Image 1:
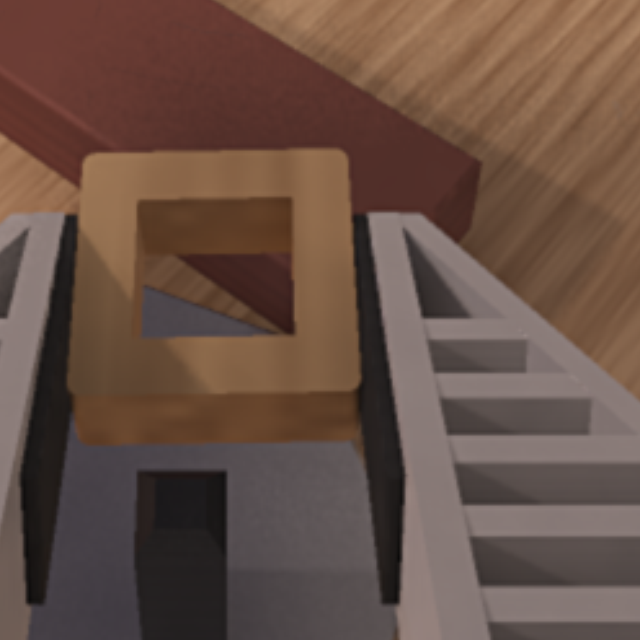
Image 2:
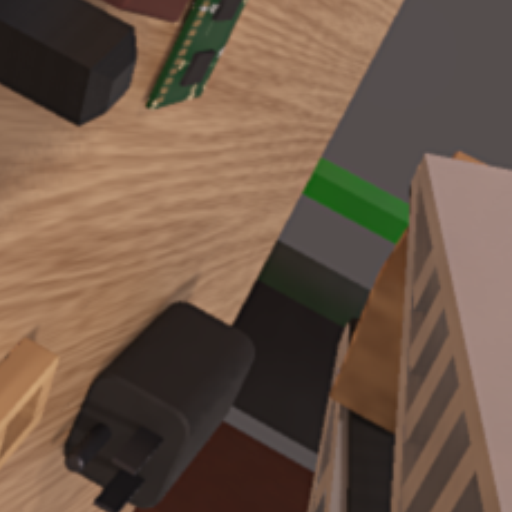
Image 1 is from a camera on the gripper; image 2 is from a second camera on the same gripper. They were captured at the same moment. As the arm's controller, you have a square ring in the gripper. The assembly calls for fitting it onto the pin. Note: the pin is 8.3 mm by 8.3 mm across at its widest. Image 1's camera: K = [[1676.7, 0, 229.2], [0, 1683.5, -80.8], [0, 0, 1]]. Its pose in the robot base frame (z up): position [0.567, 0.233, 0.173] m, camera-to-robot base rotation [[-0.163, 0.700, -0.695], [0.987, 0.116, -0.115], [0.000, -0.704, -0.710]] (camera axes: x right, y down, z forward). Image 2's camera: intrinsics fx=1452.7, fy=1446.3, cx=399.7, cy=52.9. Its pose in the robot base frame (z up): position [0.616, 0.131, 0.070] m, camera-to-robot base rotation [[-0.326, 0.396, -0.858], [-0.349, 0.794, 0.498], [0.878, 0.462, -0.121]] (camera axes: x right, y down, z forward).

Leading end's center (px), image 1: (218, 319)
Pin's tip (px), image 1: (180, 503)
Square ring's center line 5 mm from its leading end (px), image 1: (215, 284)
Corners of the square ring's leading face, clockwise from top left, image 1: (92, 209), (345, 205), (359, 443), (76, 447)
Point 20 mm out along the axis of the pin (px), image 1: (175, 391)
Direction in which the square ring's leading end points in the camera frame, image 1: [0.03, 0.69, 0.72]
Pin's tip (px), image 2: (121, 84)
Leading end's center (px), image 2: (393, 272)
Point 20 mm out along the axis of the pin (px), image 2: (292, 177)
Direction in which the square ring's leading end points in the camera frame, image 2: [-0.88, -0.45, 0.15]
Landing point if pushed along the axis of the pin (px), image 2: (108, 117)
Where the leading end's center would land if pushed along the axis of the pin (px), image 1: (220, 519)
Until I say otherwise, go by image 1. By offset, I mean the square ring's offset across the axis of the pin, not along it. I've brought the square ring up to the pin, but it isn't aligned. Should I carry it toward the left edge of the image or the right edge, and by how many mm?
The left edge, 3 mm
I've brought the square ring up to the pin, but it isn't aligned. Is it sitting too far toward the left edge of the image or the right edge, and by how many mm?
The right edge, 3 mm
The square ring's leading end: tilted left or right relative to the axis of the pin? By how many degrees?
Right, 2°
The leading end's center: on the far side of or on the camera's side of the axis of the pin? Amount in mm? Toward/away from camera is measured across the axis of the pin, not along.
Camera's side, 2 mm
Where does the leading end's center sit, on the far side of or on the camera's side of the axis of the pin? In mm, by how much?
Camera's side, 2 mm
